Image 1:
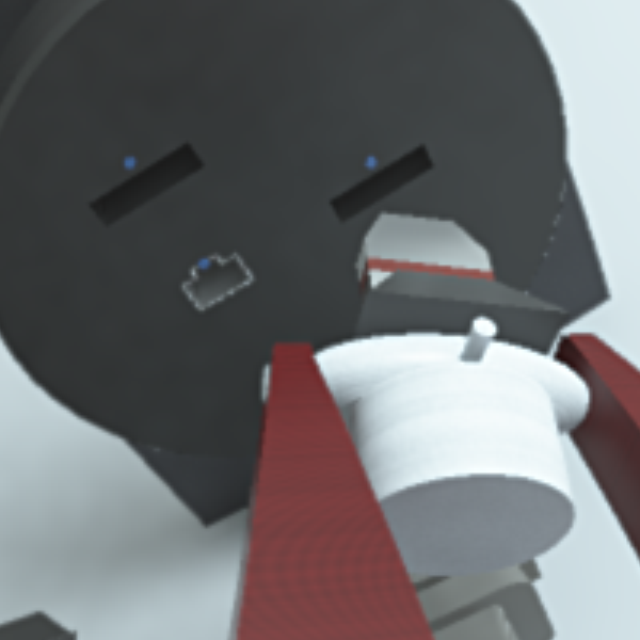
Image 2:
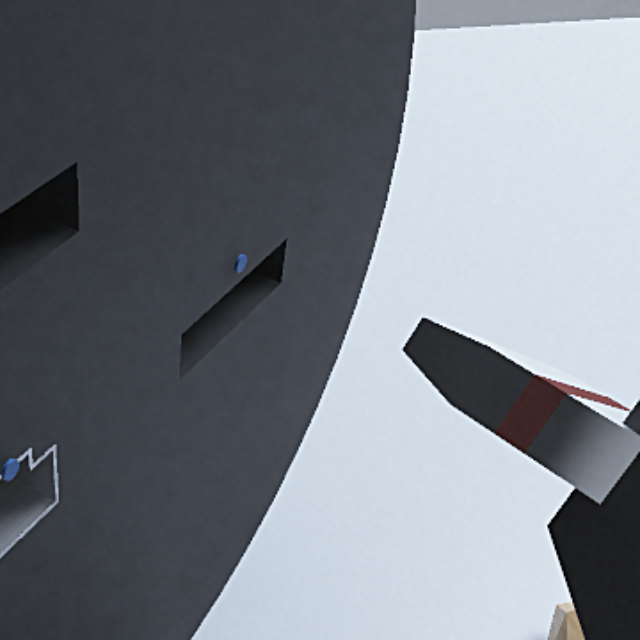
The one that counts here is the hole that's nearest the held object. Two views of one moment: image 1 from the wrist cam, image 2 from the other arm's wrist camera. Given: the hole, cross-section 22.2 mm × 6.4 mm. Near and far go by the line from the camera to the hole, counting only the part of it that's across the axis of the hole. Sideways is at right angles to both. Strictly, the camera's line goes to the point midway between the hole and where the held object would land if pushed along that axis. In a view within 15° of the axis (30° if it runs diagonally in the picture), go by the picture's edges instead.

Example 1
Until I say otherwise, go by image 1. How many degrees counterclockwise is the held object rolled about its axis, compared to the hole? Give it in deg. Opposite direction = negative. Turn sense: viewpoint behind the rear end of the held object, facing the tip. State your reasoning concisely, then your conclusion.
Across its tip, its midline runs from (379, 221) to (450, 229)
Matched to the hole, that would run from (381, 238) to (449, 211)
So it's rolled about 36° clockwise
So: -36
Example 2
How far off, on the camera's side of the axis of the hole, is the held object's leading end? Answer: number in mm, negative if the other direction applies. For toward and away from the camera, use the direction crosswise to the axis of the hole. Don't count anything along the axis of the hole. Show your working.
Image 1: tip at (415, 225), hole at (382, 183)
Image 2: tip at (440, 342), hole at (234, 306)
Let g be the gap along the axis, d the offset away from image 1's camera, and s the offset to the right in image 1
s ≈ 0.6 mm
In image 1 it looks 9.2 mm out along the axis: 0.6 g + 0.8 d = 9.2
In image 2 it looks 19.9 mm out along the axis: 0.92 g + 0.28 d + 0.26 s = 19.9
Solving: g = 23.3 mm, d = -6.0 mm
So: +6.0
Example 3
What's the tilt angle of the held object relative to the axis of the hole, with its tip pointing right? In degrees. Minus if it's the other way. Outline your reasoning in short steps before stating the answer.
Tip at (415, 225)
50 mm back along its center line: (457, 461)
If it were straight, that would be at (542, 419)
The difference has a component of 94.6 px left
At about 7.2 px/mm, that's 94.6 / 7.2 = 13.1 mm
Its rear end leans asin(13.1 / 50) = 15° that way, so its tip points right
So: +15
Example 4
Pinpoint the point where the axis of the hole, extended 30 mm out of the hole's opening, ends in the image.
(441, 269)
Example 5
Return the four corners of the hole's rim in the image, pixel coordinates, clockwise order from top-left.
(328, 201), (423, 143), (434, 166), (341, 223)
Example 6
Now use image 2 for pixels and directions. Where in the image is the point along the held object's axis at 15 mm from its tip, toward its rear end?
(574, 425)
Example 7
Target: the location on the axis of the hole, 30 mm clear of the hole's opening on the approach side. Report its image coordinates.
(494, 412)
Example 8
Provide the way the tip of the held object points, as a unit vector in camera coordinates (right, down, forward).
[-0.60, -0.54, 0.59]
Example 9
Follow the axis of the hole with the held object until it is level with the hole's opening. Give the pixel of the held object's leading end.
(238, 264)
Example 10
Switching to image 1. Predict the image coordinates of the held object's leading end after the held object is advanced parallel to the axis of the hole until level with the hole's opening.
(370, 162)
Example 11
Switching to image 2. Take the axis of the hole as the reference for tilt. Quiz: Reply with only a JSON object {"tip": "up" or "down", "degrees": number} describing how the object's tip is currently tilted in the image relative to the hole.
{"tip": "up", "degrees": 10}
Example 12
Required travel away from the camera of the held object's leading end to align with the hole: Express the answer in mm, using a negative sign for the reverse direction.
+3.8
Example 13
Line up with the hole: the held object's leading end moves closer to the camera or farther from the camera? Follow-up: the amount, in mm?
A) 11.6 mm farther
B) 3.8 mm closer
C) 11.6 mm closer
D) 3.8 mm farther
D
